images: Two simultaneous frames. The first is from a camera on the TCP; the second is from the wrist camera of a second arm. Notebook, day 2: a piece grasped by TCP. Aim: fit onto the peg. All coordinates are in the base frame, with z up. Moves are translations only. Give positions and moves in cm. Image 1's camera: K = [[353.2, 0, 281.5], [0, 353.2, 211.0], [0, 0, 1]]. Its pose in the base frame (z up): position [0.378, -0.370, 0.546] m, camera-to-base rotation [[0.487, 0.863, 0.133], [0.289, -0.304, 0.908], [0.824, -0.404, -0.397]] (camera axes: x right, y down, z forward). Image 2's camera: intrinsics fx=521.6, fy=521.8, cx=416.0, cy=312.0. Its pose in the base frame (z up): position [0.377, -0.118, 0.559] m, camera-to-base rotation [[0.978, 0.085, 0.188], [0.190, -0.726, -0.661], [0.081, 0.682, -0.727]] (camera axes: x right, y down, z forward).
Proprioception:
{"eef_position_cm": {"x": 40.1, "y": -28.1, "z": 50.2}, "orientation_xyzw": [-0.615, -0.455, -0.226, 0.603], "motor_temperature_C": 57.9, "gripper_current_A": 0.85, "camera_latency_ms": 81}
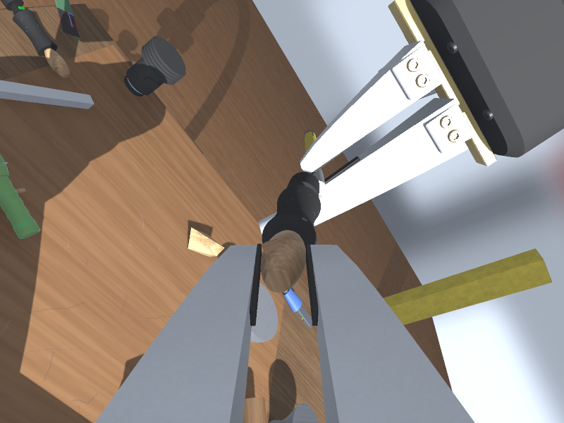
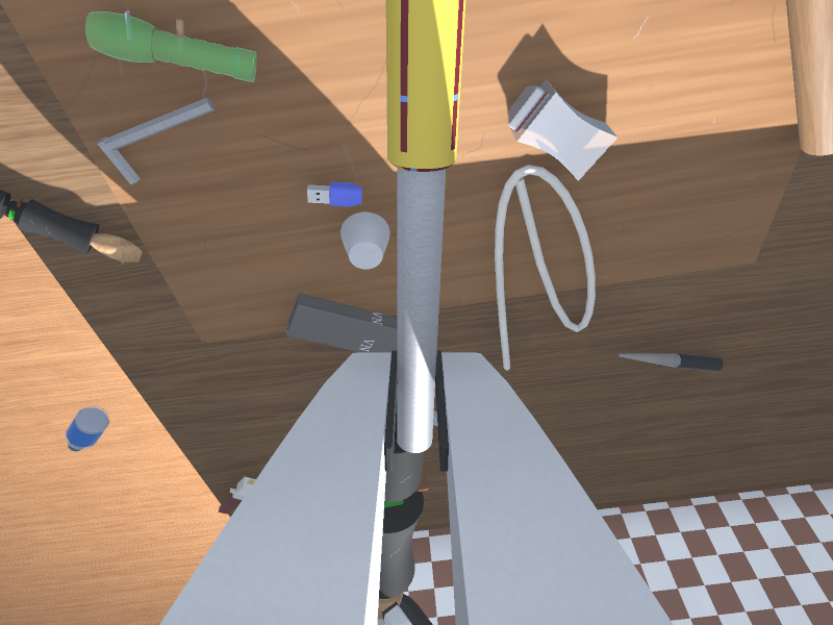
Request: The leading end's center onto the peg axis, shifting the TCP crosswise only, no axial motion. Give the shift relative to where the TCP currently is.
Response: {"x": 0.4, "y": 0.2, "z": 0.5}
